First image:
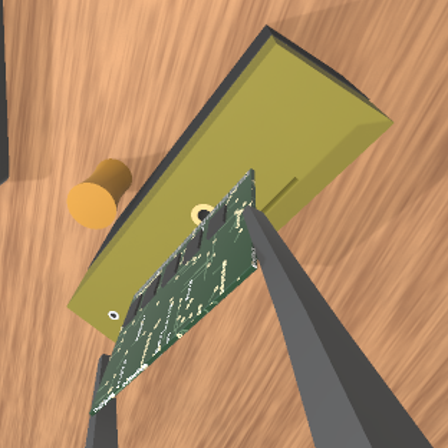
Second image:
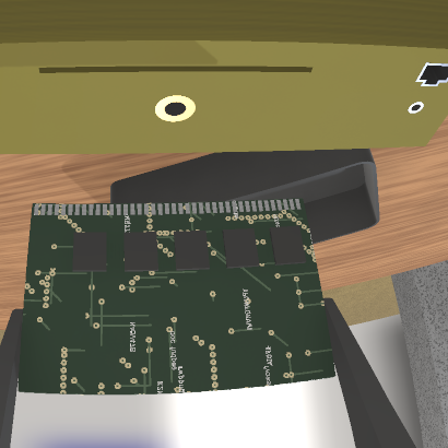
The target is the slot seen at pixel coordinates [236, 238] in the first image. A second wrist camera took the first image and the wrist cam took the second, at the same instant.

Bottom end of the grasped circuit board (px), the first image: (187, 240)
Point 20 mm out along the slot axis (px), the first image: (234, 264)
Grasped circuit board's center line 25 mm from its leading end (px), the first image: (177, 281)
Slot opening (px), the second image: (179, 68)
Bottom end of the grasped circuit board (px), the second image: (170, 203)
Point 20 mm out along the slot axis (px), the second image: (186, 122)
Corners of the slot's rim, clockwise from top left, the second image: (42, 67), (309, 66), (307, 72), (43, 73)
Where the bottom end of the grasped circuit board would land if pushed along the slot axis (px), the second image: (164, 122)
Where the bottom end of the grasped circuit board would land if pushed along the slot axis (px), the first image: (196, 203)
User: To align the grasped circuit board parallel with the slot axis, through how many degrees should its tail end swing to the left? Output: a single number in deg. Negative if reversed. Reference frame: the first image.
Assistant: 0
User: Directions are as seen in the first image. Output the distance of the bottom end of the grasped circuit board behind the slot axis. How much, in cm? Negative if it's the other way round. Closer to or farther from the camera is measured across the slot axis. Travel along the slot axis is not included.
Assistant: -1.5
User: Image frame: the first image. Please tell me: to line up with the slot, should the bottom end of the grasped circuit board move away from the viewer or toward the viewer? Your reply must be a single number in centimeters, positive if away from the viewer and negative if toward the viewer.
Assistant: +1.5
